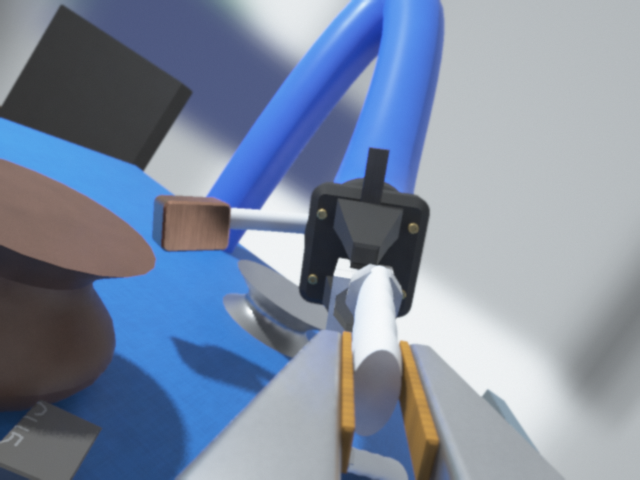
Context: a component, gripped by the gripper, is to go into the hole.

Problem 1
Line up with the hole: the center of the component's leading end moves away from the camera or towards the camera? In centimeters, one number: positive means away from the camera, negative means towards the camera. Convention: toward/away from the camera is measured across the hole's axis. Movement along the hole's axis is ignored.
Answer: 0.7
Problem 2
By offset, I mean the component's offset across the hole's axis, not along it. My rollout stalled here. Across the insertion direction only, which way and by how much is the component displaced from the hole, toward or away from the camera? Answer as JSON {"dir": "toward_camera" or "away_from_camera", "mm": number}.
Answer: {"dir": "toward_camera", "mm": 7}
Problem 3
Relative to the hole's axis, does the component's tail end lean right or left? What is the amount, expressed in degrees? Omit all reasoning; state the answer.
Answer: left, 1°
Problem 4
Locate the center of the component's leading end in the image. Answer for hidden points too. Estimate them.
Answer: (373, 289)
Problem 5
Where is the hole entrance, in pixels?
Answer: (359, 309)
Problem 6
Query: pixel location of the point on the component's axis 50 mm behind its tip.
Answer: (373, 369)
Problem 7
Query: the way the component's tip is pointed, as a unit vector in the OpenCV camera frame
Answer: [0.13, -0.20, 0.97]
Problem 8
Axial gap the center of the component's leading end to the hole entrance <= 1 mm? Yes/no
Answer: yes
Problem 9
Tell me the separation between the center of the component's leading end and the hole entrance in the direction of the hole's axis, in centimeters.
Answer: 0.0 cm
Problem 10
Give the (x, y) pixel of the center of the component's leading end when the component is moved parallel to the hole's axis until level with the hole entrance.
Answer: (373, 289)
